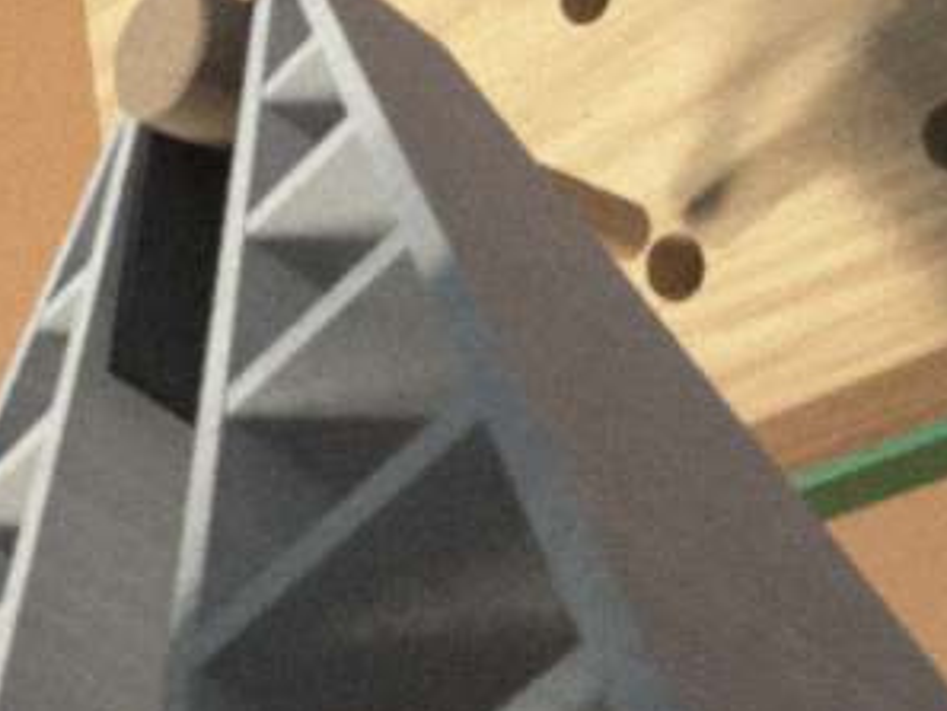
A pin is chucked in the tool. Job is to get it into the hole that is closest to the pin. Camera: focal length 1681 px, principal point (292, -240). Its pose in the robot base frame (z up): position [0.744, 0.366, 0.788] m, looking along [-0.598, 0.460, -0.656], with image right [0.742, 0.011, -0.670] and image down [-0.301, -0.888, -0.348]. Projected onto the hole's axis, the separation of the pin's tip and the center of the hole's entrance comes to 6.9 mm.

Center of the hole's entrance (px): (674, 267)
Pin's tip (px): (628, 232)
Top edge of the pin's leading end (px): (636, 202)
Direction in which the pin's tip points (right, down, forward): [0.74, 0.40, 0.53]
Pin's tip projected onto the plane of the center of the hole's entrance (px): (665, 244)
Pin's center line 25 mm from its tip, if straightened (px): (471, 184)
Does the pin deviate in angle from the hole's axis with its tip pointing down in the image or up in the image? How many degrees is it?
Down, 3.3°
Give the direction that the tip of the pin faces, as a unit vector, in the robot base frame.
[0.11, -0.11, -0.99]
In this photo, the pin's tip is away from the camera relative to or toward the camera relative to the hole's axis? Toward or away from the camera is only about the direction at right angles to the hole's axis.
Away
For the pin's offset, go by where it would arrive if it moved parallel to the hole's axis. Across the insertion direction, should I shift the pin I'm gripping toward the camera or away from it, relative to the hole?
I should shift it toward the camera.
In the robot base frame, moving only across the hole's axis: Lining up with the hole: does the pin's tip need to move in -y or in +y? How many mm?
-y, 2.3 mm
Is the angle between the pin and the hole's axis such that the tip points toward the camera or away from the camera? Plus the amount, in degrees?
Toward, 8.3°
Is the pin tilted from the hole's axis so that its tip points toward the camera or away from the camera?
Toward
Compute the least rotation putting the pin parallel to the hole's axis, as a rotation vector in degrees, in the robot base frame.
[6, 7, 0]
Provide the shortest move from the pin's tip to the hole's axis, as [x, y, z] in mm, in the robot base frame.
[0.8, -2.3, 0.0]
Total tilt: 9.0°
